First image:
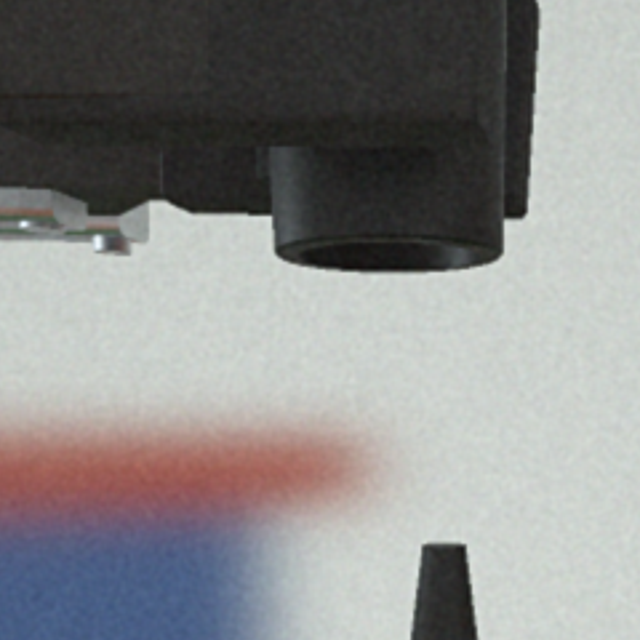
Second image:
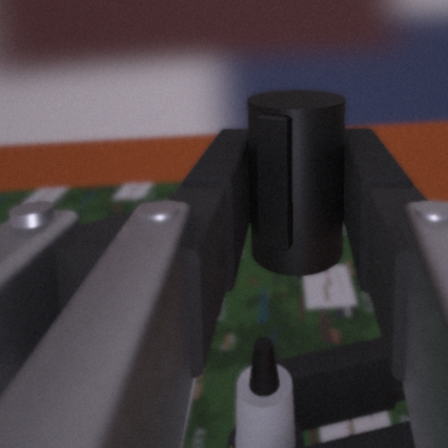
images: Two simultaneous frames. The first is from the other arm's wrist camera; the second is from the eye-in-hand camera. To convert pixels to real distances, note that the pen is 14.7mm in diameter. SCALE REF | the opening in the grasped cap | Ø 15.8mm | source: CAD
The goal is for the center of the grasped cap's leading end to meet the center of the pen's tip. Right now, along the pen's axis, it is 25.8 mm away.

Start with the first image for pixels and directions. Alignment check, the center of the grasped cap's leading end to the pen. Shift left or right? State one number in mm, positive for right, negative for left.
+4.9
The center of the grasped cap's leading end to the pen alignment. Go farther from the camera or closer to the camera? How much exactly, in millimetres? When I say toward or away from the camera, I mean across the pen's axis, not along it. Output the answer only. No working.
farther, 7.1 mm
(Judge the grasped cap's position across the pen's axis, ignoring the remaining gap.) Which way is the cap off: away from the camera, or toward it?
toward
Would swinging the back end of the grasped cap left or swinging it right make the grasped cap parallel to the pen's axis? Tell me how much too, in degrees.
0°
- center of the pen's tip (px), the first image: [444, 544]
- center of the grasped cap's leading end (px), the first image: [389, 257]
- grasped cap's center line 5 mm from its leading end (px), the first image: [388, 195]
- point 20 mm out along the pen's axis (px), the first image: [443, 334]
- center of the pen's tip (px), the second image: [263, 343]
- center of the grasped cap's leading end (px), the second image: [296, 250]
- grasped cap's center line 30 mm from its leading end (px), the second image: [296, 115]
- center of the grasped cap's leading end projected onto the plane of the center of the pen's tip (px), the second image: [297, 354]
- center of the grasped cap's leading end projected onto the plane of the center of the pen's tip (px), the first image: [393, 554]
